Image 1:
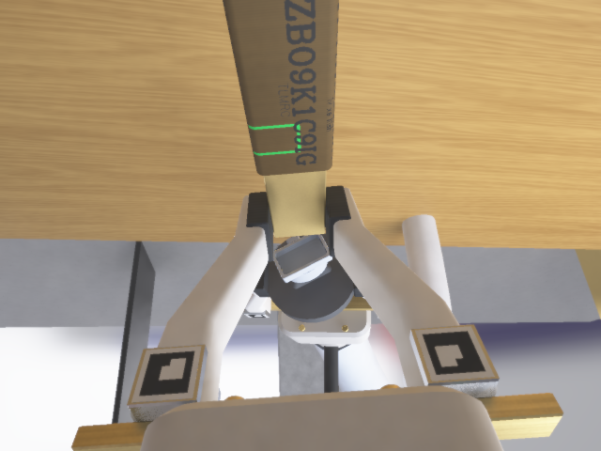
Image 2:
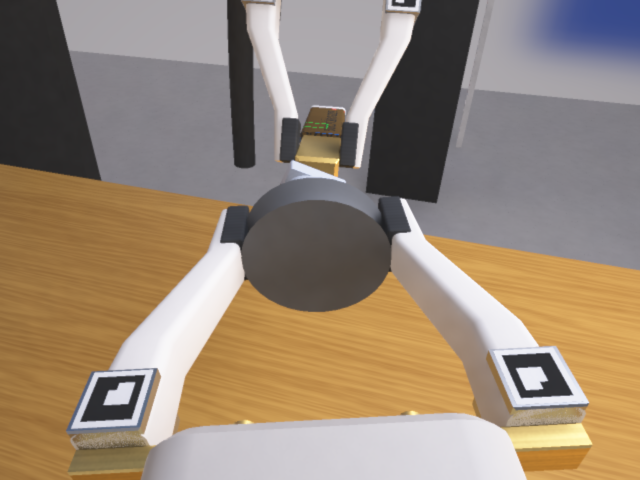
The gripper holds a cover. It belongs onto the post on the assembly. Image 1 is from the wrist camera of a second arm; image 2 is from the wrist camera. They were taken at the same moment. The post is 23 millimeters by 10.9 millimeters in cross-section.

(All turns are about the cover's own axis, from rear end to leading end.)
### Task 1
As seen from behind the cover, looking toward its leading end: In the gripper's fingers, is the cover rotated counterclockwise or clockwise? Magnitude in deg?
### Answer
clockwise, 27 deg
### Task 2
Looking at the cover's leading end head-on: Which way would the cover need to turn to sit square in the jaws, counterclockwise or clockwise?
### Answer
clockwise
